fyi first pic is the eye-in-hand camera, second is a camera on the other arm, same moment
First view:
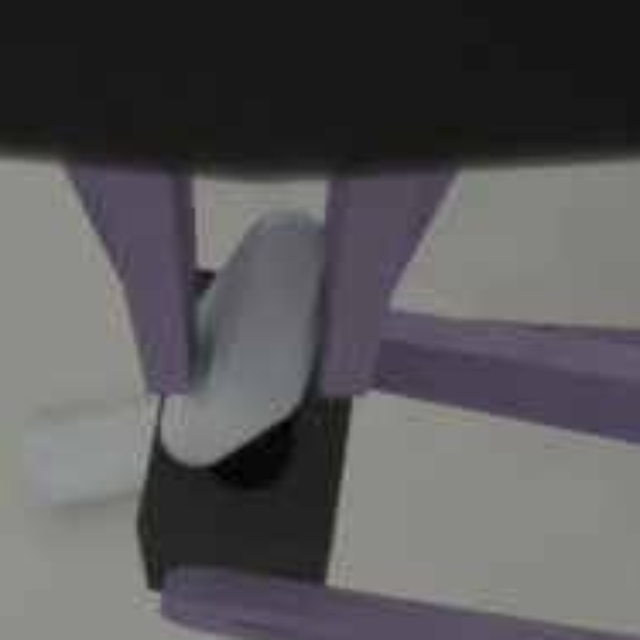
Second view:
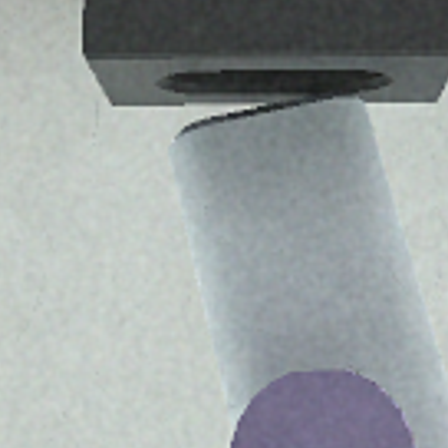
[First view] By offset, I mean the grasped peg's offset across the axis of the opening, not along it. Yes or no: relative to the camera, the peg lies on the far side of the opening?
Yes

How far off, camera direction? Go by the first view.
1.7 mm too far from the camera.
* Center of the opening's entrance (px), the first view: (255, 404)

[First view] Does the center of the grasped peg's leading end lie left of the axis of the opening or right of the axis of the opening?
Left

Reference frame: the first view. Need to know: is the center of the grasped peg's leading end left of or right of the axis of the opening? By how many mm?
Left, 4.8 mm
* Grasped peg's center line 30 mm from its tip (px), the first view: (257, 332)
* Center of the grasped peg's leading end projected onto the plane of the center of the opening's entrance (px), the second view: (264, 94)
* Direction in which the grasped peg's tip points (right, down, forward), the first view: [-0.17, 0.10, 0.98]
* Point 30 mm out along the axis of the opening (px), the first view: (259, 269)
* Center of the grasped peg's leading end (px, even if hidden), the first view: (209, 382)
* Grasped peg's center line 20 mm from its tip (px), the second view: (323, 340)

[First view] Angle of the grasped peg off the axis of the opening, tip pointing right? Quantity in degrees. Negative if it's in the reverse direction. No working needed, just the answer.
-9

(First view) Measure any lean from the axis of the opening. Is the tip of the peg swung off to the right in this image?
No.
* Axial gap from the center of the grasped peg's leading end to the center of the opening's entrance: 2.0 mm

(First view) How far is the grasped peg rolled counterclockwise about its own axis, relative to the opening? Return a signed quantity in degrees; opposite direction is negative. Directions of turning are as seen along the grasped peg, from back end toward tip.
-4

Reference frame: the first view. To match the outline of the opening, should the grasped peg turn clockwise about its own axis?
No

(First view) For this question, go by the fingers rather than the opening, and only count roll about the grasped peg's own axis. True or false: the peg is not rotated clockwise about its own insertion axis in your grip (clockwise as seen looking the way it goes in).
False

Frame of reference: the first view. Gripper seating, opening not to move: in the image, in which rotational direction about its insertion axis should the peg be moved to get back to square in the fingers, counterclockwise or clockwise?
Counterclockwise
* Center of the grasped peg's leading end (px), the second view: (264, 117)
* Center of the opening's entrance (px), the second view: (274, 82)

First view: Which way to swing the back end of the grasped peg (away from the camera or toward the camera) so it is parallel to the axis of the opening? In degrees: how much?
Away, 15°

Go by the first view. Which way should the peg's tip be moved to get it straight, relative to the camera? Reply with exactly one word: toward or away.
toward
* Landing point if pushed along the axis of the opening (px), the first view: (209, 389)
